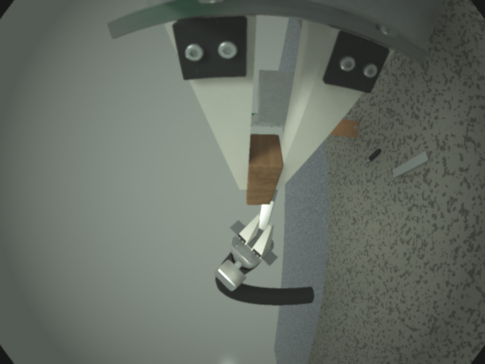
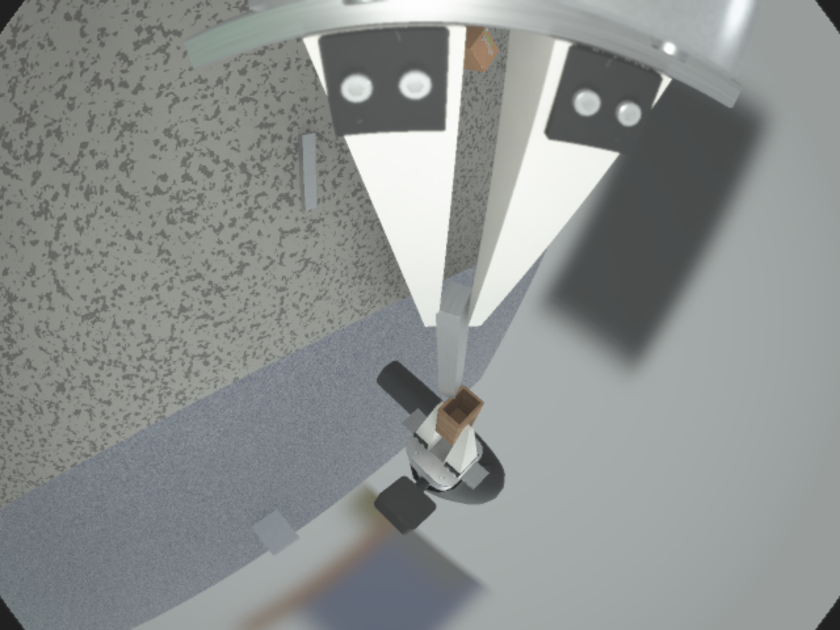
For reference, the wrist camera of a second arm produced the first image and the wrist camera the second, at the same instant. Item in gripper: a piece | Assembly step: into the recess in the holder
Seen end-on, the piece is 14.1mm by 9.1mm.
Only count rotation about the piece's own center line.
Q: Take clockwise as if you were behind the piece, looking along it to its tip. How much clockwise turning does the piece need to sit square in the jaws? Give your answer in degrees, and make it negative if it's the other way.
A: -24

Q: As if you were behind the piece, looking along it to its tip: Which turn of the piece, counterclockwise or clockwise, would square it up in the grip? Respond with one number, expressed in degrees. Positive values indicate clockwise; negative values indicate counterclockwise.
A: -24

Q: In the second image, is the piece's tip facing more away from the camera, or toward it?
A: Away
